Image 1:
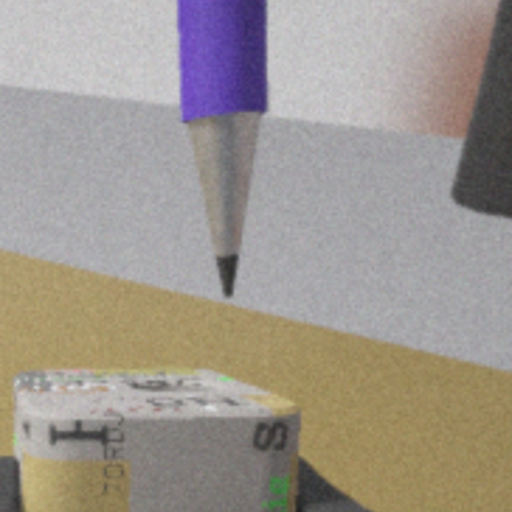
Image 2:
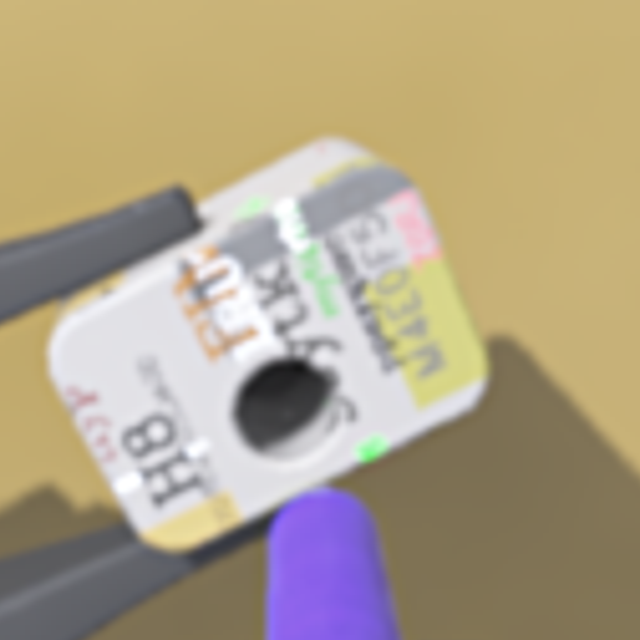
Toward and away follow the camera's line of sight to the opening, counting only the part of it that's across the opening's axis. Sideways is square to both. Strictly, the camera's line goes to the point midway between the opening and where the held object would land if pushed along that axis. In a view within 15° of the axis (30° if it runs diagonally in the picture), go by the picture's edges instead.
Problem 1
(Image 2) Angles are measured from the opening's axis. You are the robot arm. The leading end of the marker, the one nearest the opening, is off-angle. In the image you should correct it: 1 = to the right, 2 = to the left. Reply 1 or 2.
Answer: 2

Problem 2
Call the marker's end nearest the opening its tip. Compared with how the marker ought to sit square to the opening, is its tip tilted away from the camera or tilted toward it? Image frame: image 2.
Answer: Away from the camera

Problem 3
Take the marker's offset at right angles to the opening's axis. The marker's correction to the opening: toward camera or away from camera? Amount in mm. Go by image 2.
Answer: Toward camera, 6.9 mm.
